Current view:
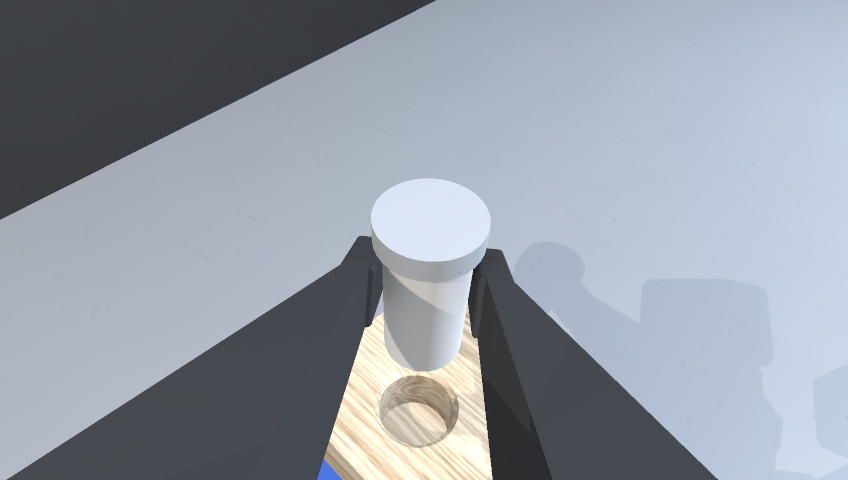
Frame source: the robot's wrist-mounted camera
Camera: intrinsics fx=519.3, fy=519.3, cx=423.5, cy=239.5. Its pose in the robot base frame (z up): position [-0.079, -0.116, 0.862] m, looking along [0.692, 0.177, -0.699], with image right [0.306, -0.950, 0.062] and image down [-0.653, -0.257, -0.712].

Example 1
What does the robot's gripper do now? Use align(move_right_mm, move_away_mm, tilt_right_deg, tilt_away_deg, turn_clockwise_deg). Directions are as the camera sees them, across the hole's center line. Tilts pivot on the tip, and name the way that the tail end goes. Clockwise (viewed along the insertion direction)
align(0.4, -0.6, 1, 2, 0)
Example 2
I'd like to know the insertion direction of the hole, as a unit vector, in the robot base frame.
[0.00, 0.00, -1.00]
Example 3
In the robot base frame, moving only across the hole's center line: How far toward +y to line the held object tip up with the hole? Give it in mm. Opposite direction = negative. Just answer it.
-0.5
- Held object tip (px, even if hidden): [422, 338]
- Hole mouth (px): [416, 405]
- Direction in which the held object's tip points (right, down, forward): [-0.04, 0.69, 0.72]
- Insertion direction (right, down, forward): [-0.06, 0.71, 0.70]
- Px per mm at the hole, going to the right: 2.6
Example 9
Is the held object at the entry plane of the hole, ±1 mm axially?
No
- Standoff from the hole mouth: 44.2 mm
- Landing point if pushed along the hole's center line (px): [415, 404]
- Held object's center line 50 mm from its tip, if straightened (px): [433, 229]
